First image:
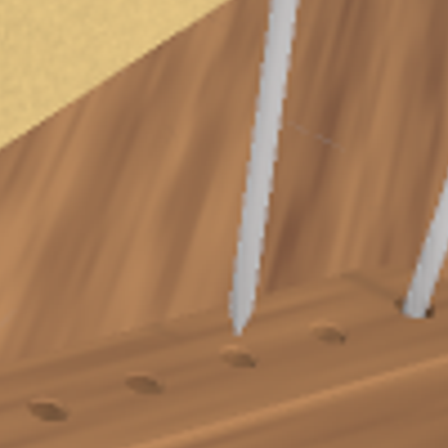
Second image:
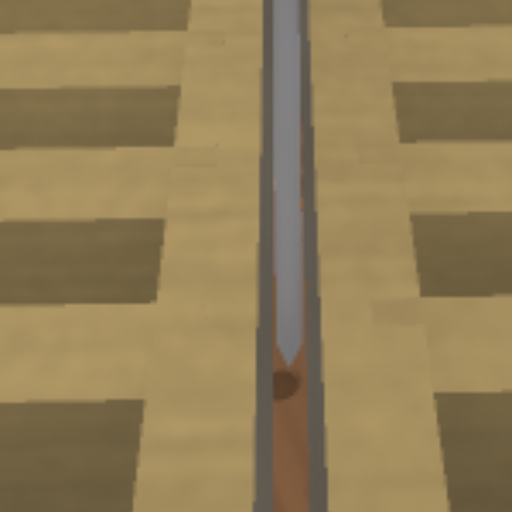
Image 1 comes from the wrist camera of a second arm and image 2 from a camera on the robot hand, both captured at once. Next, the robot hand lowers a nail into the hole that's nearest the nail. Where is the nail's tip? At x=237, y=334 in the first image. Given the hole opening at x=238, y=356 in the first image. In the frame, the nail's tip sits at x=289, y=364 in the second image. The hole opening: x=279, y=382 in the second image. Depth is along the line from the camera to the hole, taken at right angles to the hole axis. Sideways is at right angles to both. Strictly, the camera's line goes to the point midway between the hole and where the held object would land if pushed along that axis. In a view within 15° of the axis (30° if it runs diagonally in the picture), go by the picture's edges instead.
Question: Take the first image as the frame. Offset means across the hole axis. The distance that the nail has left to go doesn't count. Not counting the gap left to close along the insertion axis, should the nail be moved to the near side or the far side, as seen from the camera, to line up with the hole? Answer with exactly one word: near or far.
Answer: far
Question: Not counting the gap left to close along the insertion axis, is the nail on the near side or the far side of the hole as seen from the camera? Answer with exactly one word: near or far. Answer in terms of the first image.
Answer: near
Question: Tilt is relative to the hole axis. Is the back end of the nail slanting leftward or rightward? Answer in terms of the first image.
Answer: It slants leftward.
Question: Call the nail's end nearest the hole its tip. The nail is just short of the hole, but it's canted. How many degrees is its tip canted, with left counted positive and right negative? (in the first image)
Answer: -6.1°
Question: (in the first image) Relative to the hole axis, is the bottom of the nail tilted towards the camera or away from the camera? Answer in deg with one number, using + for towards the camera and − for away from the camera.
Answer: -7.7
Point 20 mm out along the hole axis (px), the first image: x=293, y=169
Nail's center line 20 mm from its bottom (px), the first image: x=263, y=153
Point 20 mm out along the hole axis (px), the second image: x=260, y=190
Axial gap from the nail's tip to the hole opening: 0.33 cm
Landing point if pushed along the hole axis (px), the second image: x=292, y=394
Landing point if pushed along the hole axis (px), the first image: x=228, y=363
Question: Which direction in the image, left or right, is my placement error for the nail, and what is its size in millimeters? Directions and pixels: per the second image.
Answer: Right, 0.9 mm
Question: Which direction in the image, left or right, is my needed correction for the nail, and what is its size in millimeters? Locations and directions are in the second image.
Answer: Left, 0.9 mm
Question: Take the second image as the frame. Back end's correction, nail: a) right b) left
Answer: b
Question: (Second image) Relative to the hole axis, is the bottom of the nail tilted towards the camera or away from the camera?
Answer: Away
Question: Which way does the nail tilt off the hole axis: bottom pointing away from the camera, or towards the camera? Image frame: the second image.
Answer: Away
